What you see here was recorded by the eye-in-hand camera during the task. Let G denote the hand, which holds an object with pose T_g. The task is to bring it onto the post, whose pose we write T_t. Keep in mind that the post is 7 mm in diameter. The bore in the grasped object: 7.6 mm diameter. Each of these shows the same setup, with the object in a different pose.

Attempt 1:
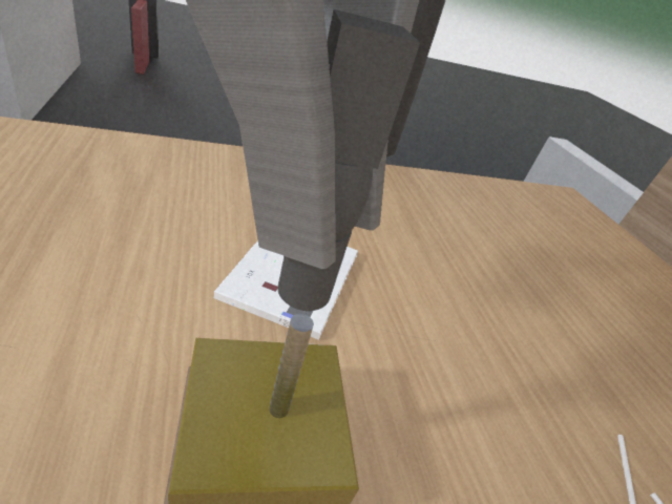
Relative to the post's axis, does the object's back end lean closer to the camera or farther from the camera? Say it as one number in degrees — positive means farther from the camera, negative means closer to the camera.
-1

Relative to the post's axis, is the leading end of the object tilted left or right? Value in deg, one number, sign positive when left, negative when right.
1
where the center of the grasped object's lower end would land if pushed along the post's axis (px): (296, 321)
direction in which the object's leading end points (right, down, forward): [-0.23, 0.75, 0.62]
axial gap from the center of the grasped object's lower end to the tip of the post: 11.9 mm

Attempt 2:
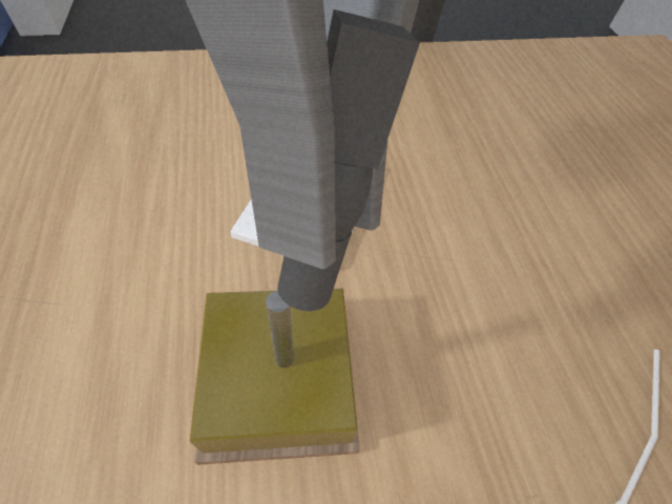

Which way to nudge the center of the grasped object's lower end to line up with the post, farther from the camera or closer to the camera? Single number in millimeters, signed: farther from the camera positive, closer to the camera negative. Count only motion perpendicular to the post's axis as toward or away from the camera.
2.6

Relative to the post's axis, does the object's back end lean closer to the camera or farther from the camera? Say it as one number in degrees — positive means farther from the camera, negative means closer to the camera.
15

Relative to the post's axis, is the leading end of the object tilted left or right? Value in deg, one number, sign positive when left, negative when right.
12
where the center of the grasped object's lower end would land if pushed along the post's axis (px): (304, 307)
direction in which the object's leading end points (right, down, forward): [-0.23, 0.75, 0.62]
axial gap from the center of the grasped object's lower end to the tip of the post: 9.0 mm

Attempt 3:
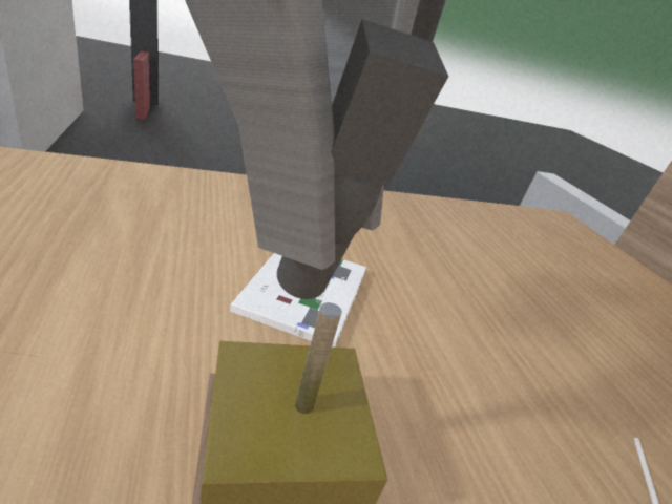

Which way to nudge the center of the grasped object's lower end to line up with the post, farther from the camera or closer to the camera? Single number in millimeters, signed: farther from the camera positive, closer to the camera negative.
4.5

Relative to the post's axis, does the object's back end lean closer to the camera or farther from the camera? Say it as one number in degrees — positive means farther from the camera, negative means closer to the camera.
-16

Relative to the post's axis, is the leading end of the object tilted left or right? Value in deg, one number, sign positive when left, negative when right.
8
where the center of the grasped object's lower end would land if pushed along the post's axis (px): (295, 310)
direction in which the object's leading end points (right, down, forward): [-0.31, 0.60, 0.74]
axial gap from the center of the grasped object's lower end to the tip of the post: 12.1 mm

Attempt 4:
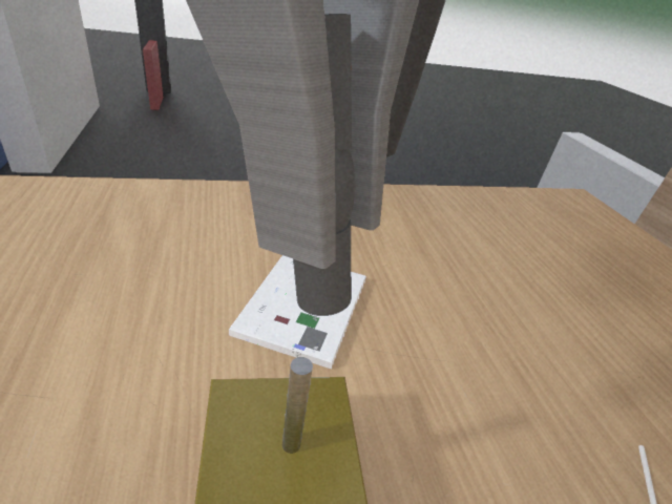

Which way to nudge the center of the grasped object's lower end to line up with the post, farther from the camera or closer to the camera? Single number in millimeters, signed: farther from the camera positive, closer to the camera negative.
0.7

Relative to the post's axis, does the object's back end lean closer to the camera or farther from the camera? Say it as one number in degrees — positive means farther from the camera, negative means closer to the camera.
4

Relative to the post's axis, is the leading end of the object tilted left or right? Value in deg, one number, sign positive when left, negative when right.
-9
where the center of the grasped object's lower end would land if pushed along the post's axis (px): (313, 368)
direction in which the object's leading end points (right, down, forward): [0.03, 0.85, 0.53]
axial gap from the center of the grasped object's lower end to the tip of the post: 29.2 mm

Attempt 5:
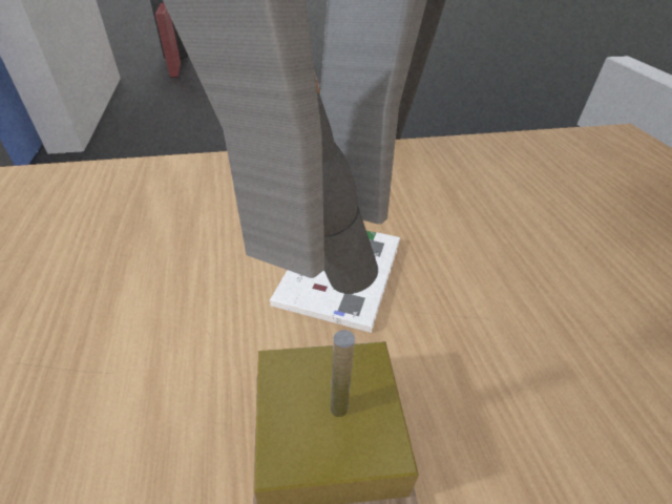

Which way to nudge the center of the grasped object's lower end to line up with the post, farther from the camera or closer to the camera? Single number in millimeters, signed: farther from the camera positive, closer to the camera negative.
-4.0

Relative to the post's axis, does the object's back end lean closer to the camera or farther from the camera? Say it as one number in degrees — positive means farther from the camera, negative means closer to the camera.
-7

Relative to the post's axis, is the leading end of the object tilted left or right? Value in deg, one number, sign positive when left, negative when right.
-18
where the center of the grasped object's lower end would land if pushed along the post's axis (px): (349, 329)
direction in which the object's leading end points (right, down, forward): [0.29, 0.65, 0.70]
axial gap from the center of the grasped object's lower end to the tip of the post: 25.5 mm

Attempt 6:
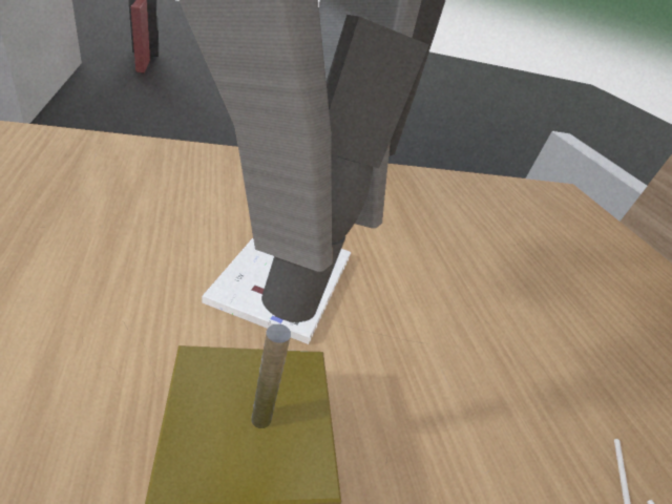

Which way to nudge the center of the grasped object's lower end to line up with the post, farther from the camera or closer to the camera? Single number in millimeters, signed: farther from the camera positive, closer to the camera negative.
1.4

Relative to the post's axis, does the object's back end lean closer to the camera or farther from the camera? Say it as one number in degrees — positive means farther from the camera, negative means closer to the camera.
9

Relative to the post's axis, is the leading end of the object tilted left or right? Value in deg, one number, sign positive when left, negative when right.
6
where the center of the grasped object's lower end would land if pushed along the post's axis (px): (282, 337)
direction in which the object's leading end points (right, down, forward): [-0.32, 0.83, 0.46]
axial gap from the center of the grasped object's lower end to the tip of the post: 13.3 mm

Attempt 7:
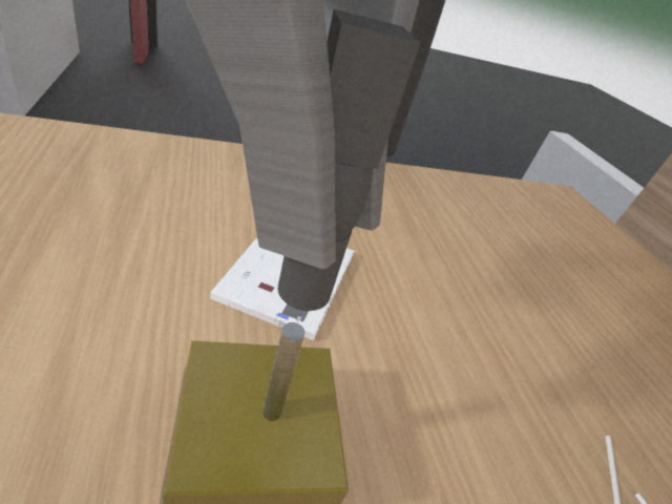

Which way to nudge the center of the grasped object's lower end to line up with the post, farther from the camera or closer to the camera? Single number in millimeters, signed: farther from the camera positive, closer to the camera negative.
0.0

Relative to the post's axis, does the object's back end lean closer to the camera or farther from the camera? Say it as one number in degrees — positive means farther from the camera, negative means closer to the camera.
0

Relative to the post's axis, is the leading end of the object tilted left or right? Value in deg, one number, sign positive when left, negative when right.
0
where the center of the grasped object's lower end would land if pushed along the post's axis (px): (293, 331)
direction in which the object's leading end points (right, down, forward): [-0.23, 0.75, 0.62]
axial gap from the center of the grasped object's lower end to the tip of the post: 16.6 mm
